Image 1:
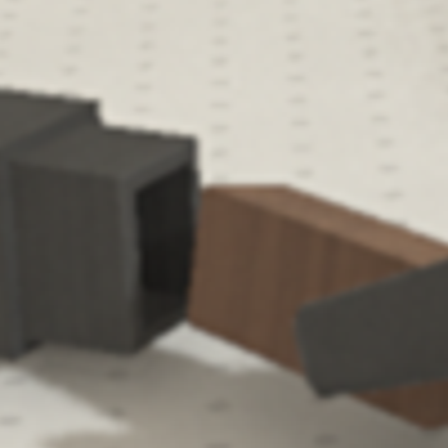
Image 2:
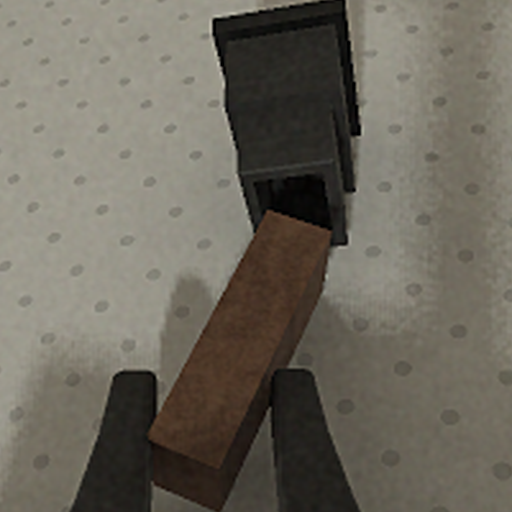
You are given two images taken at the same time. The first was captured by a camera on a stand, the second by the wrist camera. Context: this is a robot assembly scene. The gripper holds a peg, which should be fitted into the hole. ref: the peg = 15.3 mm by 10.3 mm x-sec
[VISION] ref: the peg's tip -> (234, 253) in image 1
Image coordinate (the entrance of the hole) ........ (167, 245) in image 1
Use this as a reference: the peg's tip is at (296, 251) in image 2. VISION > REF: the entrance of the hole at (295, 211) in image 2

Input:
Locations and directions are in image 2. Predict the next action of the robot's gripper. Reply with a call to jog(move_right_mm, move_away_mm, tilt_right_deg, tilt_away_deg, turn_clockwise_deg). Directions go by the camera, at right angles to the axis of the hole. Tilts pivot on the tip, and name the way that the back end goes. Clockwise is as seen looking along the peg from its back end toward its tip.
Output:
jog(0.0, 0.2, 23, -2, -12)
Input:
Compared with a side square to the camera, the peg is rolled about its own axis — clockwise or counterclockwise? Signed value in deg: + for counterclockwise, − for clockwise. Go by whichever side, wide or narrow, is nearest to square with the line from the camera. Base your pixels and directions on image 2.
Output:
12
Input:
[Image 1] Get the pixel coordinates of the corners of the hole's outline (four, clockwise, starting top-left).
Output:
(133, 190), (190, 160), (199, 298), (143, 332)
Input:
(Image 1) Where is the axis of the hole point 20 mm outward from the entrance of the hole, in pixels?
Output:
(326, 269)
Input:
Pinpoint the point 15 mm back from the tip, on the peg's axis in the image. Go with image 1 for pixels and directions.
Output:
(317, 286)
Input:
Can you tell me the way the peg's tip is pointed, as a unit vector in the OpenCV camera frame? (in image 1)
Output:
[-0.64, -0.13, 0.76]
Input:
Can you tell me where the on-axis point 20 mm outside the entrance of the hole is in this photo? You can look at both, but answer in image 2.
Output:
(298, 310)
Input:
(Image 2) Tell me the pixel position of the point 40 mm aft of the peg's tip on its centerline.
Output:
(186, 472)
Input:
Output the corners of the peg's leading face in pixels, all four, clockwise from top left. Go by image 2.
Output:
(267, 209), (332, 231), (323, 290), (264, 269)
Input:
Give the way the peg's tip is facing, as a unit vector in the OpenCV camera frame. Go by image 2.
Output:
[0.41, -0.75, 0.52]
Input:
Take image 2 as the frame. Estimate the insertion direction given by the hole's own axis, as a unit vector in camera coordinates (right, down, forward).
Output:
[0.03, -0.78, 0.63]
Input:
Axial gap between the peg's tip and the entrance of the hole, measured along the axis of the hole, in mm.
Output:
8.7 mm
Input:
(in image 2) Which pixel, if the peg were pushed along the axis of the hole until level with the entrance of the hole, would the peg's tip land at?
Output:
(295, 211)
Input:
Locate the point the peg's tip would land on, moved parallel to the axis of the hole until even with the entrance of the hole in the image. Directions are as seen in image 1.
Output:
(167, 243)
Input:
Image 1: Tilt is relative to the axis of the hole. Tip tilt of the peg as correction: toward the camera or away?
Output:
As correction, the tip should be tilted 22° toward the camera.
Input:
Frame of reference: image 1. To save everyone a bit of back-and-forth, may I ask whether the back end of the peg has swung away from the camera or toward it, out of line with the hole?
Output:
Toward
